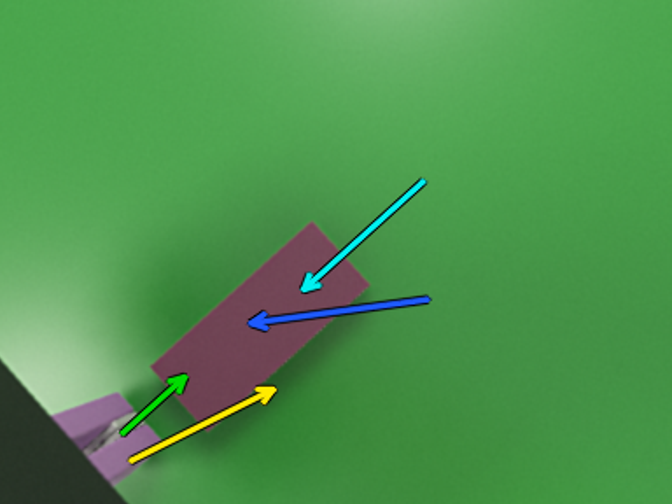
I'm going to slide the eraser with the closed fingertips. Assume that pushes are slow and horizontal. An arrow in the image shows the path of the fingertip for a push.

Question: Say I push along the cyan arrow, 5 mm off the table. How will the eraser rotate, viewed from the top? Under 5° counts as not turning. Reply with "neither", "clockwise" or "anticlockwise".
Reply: neither
